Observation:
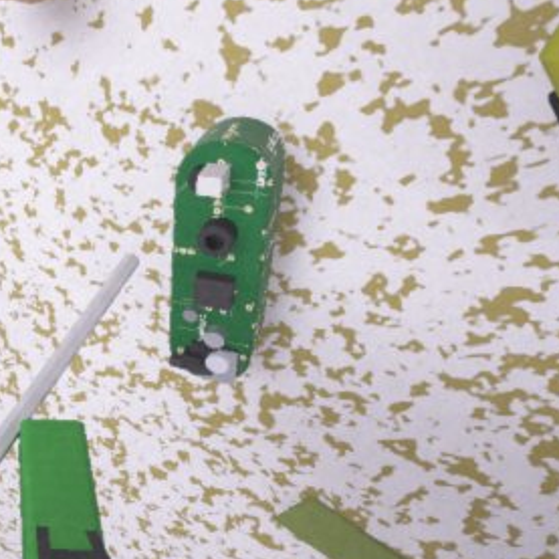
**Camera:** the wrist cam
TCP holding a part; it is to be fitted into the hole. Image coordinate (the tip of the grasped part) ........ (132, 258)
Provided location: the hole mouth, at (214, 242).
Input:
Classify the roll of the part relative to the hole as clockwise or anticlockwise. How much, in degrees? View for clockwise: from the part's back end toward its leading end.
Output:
Unclear from this view: somewhere between 32° clockwise and 0°. A closer look or another angle would help.
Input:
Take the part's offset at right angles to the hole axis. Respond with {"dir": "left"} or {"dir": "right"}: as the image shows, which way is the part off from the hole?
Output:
{"dir": "left"}
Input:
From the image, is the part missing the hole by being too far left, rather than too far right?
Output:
Yes
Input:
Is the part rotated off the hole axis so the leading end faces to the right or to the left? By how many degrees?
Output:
0°
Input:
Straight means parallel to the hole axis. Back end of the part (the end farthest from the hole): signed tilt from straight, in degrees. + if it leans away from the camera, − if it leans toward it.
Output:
13°
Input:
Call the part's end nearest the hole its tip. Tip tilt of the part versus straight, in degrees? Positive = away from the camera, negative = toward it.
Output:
-13°
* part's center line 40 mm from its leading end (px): (25, 409)
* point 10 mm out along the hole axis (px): (201, 265)
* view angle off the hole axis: 31°
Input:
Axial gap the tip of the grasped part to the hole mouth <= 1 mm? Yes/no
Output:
no
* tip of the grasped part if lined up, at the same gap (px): (189, 285)
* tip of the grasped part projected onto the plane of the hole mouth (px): (161, 219)
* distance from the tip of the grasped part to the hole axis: 11.9 mm
